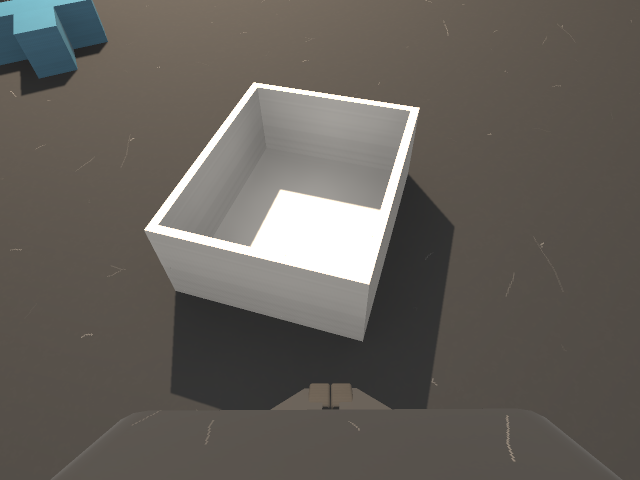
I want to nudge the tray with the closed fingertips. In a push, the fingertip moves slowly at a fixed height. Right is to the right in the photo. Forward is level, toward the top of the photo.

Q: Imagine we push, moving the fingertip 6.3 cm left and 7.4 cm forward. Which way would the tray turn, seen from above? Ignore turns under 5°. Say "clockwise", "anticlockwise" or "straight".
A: clockwise

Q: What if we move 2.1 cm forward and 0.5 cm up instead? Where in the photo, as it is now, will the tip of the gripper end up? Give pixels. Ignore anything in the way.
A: [330, 338]

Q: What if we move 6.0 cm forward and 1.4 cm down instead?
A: [328, 281]

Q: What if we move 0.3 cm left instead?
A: [321, 400]

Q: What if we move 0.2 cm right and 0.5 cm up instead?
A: [337, 395]
